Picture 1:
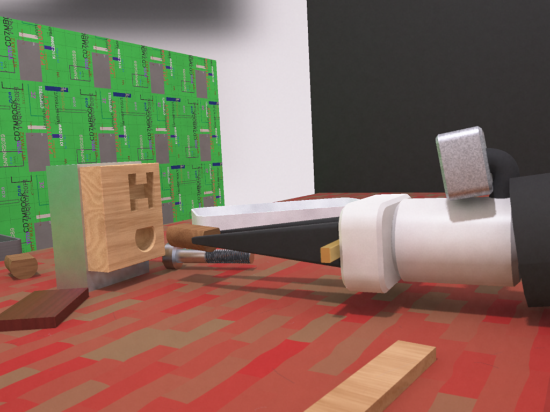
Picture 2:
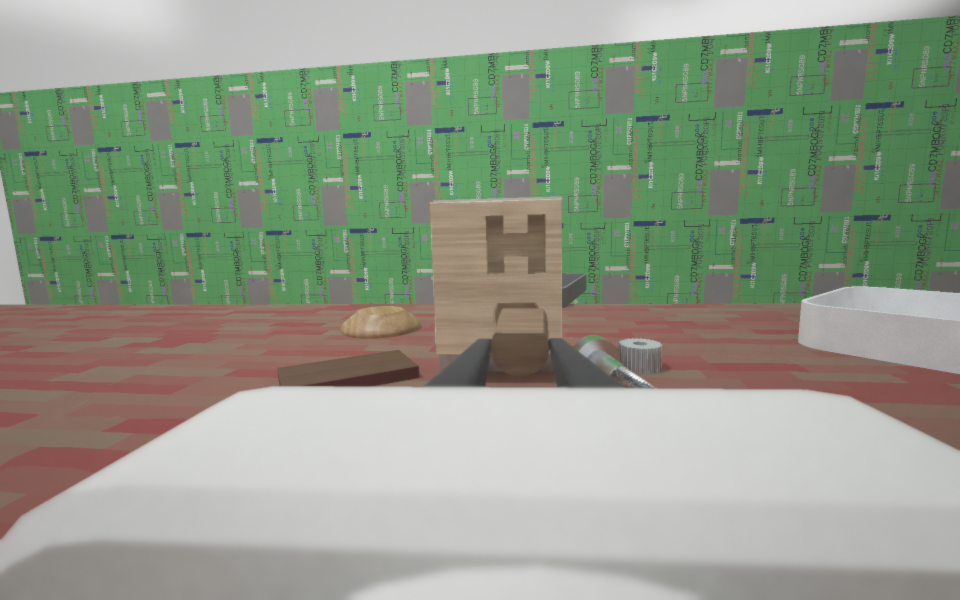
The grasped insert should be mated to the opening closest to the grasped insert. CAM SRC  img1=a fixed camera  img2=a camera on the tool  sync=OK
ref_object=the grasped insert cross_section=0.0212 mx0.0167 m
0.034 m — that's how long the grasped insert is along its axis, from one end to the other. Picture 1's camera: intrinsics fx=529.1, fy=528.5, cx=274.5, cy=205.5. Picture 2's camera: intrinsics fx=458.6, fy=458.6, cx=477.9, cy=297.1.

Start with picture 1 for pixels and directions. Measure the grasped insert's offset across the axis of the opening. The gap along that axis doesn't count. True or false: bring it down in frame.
True
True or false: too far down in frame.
False
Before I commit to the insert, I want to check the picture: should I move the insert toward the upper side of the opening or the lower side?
Move it toward the lower side in the picture.
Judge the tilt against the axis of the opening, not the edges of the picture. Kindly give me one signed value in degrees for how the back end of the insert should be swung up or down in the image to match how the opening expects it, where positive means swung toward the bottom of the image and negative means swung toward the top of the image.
-5°
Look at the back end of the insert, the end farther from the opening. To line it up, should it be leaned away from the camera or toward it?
Away
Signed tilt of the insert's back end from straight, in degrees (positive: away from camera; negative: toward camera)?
-2°
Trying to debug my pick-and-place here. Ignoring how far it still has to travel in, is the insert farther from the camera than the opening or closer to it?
Farther
